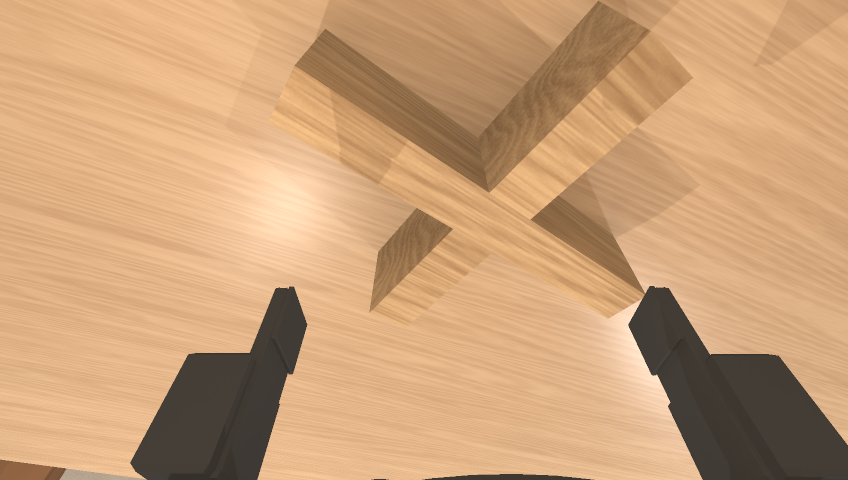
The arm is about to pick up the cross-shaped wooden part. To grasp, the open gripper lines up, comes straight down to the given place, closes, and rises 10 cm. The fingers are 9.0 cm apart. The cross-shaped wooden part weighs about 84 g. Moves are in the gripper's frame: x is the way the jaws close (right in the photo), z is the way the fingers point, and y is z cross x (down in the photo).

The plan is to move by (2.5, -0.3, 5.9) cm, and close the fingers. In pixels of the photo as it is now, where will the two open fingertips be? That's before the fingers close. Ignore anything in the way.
(405, 177) and (644, 176)

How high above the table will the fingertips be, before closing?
0.2 cm

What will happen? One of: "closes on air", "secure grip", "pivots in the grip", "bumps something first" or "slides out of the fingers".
secure grip

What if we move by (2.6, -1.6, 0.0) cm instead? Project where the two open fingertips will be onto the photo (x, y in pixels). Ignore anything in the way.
(394, 262) and (773, 261)

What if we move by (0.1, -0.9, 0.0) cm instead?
(295, 283) and (653, 283)
